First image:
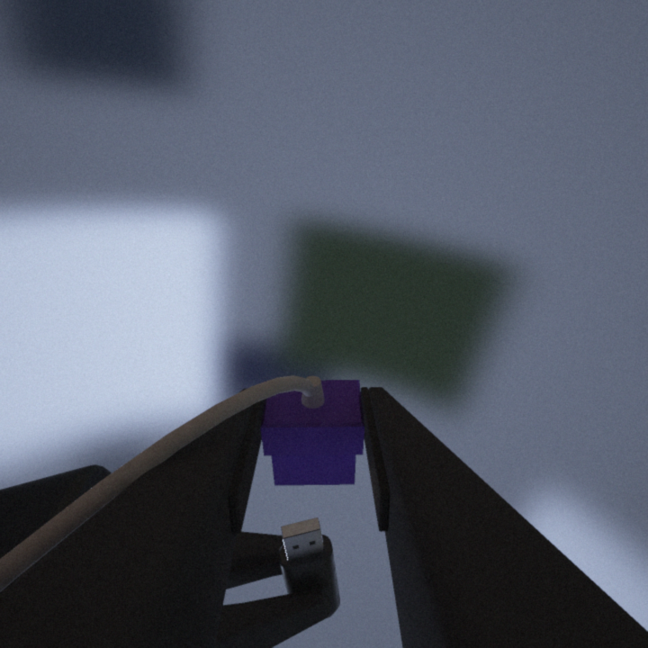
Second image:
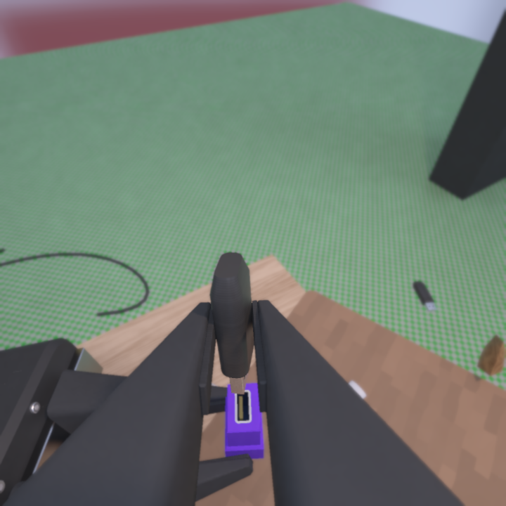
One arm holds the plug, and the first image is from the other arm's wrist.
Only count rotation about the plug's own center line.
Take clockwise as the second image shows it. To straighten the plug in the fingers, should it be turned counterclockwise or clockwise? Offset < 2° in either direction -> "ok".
Counterclockwise
